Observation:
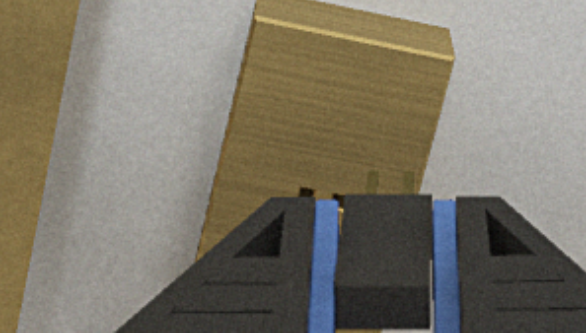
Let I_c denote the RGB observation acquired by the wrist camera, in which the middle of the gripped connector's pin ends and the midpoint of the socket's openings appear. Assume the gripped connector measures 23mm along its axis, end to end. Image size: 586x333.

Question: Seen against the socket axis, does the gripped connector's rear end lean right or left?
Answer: Left
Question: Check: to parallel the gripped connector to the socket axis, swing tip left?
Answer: Yes
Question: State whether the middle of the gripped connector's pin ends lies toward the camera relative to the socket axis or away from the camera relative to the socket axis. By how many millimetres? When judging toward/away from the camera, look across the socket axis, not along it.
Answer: Toward, 5.5 mm
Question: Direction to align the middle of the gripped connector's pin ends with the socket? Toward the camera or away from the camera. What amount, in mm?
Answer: Away, 5.5 mm
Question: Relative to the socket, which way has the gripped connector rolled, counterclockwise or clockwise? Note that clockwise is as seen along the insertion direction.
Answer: Counterclockwise
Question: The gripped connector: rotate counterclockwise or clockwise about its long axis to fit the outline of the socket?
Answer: Clockwise
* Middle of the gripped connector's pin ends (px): (391, 175)
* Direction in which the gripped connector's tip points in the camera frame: [-0.03, -0.25, 0.97]
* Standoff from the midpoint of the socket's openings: 6.8 mm
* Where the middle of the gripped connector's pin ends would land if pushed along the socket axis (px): (388, 146)
